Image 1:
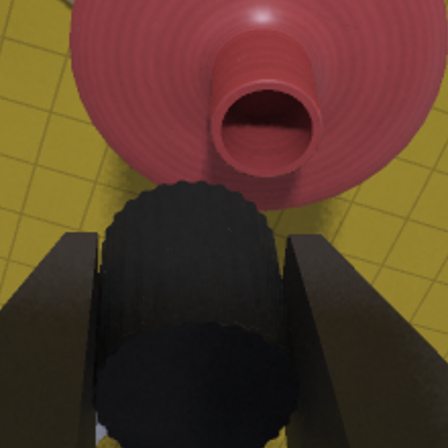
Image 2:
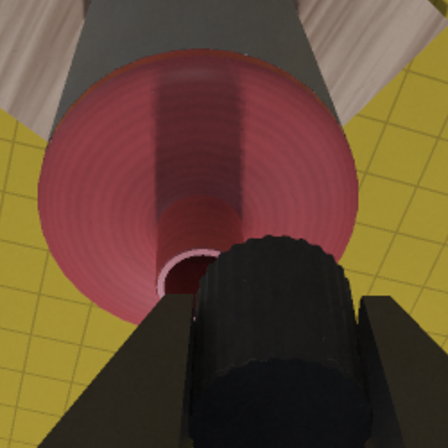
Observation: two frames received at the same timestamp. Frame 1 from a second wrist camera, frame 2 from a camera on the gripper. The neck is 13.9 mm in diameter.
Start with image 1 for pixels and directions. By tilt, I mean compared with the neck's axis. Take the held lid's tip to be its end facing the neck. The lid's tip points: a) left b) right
a
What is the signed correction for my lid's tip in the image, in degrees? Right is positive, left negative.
3°
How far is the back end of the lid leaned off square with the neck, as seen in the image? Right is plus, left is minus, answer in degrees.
3°
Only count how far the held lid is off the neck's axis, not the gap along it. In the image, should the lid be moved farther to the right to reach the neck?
Yes
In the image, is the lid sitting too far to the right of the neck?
No
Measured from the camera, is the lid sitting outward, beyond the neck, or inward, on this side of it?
Outward
